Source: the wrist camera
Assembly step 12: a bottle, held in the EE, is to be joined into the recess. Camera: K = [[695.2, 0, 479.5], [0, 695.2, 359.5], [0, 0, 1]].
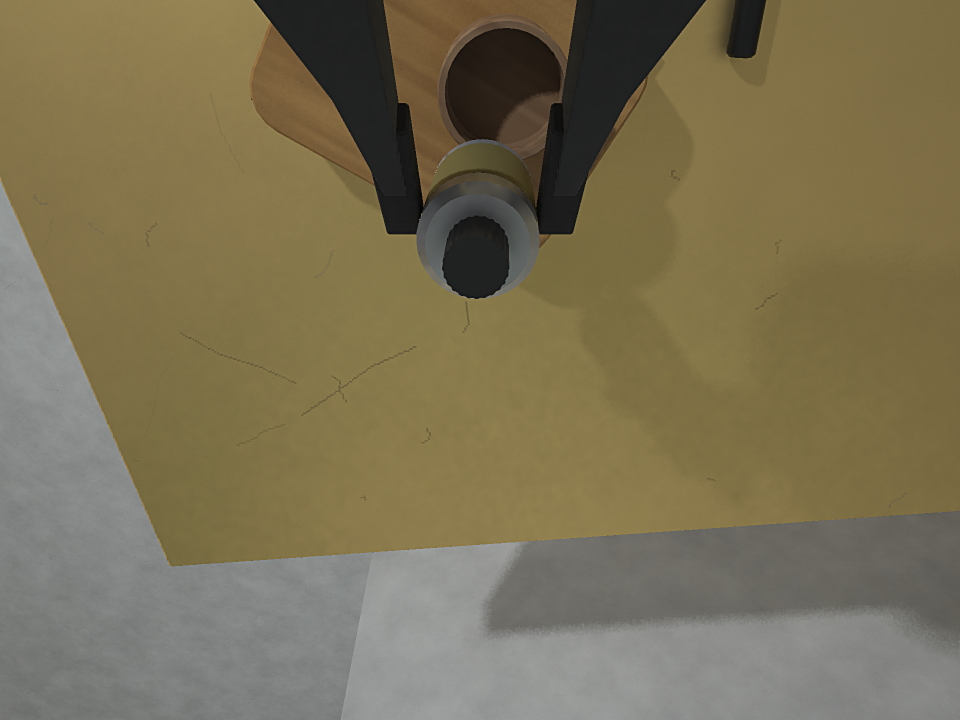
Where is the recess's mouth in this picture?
(505, 94)

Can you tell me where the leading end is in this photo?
(482, 188)

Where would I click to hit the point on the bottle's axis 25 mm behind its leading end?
(479, 219)

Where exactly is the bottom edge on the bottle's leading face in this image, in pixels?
(482, 228)

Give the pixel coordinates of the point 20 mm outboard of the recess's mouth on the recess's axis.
(507, 109)

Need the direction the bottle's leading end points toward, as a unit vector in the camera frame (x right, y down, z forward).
[0.03, -0.49, 0.87]

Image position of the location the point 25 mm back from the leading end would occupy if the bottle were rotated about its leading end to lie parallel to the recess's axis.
(482, 219)

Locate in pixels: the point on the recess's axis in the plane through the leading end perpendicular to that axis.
(505, 96)

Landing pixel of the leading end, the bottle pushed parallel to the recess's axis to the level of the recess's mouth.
(482, 184)

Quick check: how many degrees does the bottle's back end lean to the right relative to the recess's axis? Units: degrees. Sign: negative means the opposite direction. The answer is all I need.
-1

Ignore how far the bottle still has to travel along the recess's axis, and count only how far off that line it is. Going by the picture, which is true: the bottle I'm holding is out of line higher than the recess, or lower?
lower

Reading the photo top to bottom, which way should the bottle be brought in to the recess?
Toward the top
